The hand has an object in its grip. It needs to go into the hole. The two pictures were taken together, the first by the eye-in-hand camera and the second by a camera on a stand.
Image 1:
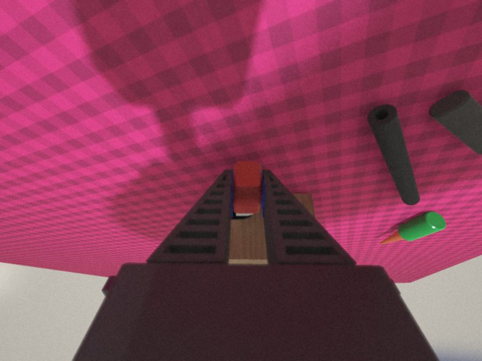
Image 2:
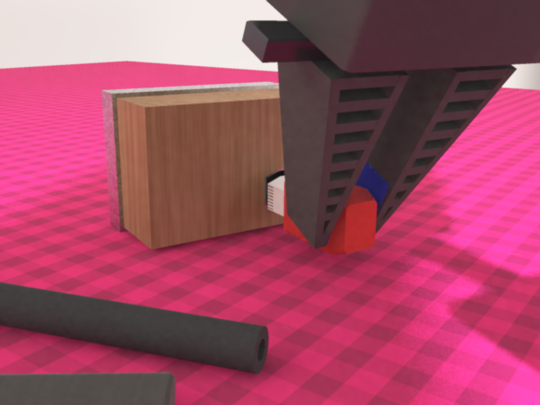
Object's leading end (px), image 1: (246, 206)
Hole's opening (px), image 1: (240, 209)
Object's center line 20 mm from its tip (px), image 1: (246, 194)
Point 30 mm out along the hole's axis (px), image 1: (240, 191)
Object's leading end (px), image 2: (282, 193)
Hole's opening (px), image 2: (282, 188)
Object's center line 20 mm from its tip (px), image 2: (314, 206)
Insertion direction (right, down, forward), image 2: [-0.54, -0.25, 0.81]
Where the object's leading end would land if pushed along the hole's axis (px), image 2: (273, 189)
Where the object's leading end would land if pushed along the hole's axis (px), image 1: (245, 210)
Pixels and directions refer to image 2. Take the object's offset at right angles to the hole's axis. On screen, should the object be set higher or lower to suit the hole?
higher
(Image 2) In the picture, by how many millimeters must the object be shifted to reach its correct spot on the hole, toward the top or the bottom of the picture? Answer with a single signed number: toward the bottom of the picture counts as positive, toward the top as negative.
-2 mm
